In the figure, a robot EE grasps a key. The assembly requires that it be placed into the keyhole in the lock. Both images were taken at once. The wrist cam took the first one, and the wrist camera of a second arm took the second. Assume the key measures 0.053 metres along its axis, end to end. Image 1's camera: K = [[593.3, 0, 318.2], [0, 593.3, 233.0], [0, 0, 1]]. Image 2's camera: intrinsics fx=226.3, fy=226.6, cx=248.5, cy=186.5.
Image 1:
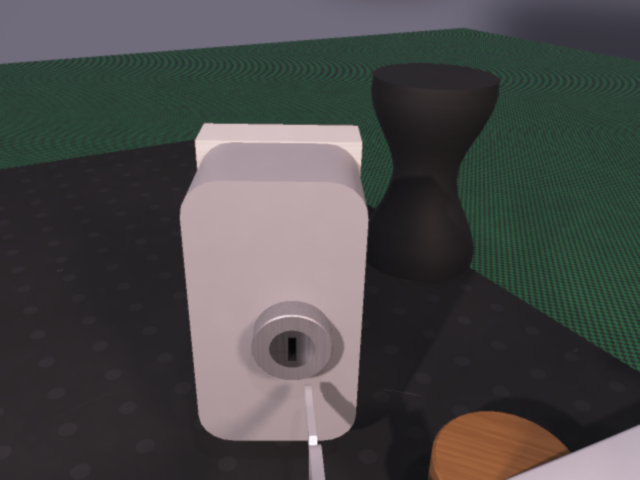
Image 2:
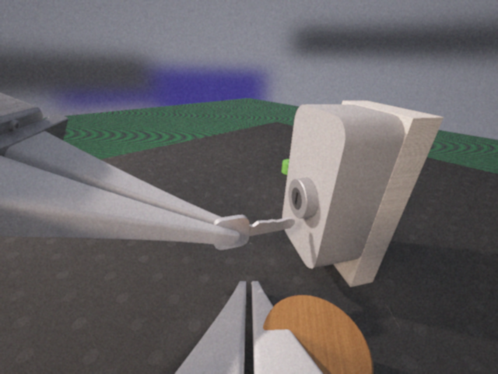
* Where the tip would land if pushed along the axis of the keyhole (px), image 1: [307, 383]
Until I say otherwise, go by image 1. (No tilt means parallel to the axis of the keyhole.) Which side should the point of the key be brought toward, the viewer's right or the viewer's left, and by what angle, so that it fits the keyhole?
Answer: The viewer's right, 3.6°
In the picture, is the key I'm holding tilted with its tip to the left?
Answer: Yes
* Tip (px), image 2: [294, 221]
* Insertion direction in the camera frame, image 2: [0.97, -0.09, 0.24]
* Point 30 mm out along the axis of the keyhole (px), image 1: [289, 417]
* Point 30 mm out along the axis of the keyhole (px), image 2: [251, 203]
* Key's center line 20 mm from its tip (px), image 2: [266, 226]
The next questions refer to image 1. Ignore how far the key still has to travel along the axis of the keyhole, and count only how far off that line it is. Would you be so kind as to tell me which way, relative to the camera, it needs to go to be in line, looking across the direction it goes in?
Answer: Toward the camera
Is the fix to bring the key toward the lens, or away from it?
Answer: Toward the lens, 14.2 mm.
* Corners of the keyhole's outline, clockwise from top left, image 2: [296, 191], [298, 193], [296, 205], [294, 203]
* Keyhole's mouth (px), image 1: [292, 349]
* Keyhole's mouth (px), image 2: [296, 198]
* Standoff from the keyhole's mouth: 1.9 mm
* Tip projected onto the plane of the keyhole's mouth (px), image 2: [296, 220]
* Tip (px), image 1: [307, 387]
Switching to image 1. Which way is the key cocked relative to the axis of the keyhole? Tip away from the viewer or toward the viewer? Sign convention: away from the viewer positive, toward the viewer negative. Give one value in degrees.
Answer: 0.4
